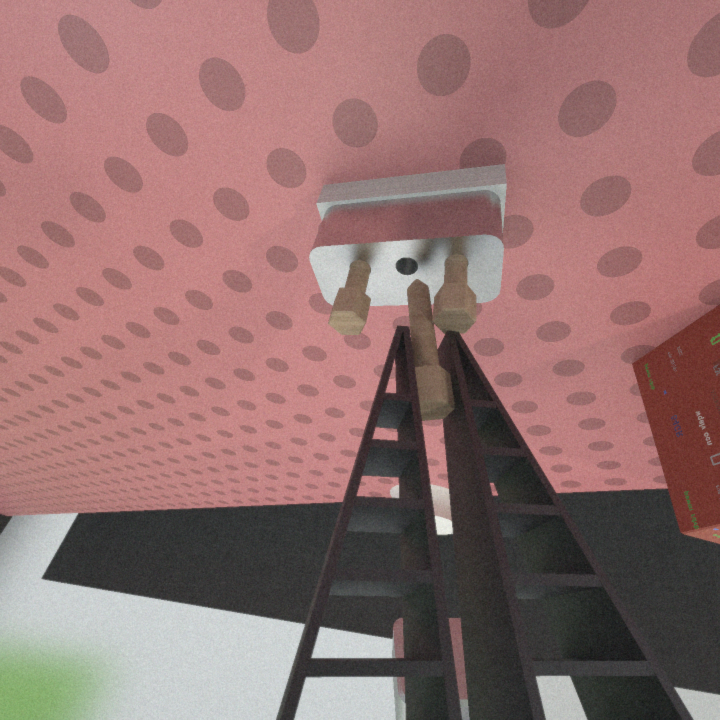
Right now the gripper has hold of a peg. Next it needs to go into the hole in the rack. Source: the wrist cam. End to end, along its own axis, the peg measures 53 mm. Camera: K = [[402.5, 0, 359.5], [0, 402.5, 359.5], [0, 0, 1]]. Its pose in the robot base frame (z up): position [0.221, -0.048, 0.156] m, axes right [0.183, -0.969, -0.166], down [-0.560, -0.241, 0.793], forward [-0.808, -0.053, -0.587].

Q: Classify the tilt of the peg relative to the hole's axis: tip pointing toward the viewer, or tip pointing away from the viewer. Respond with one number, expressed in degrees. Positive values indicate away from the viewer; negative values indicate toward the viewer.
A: -1
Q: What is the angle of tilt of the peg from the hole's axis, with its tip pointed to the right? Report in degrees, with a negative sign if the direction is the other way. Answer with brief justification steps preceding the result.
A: Tip at x=416, y=281
50 mm back along its center line: x=430, y=402
If it were straight, that would be at x=402, y=399
The difference has a component of 28.7 px to the right
At about 3.52 px/mm, that's 28.7 / 3.52 = 8.2 mm
Its back end leans asin(8.2 / 50) = 9° that way, so its tip points to the left
=> -9
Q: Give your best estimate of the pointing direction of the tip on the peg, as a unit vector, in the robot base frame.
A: [-0.02, 0.16, -0.99]
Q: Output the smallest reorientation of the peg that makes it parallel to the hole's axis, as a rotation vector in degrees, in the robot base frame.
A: [-9, -1, 0]
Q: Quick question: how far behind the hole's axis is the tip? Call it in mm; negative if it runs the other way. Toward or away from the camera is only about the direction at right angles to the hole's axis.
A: 2.0
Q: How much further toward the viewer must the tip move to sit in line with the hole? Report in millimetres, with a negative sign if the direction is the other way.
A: 2.0
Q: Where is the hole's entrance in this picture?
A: x=406, y=266
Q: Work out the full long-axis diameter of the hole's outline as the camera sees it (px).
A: 23
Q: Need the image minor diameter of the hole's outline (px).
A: 18
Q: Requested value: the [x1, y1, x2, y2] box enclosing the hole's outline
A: [395, 257, 418, 275]
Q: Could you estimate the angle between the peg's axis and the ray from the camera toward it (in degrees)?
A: 44
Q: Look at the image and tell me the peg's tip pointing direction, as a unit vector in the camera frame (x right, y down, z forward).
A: [0.00, -0.81, 0.58]
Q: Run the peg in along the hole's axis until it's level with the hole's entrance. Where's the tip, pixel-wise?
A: x=417, y=272
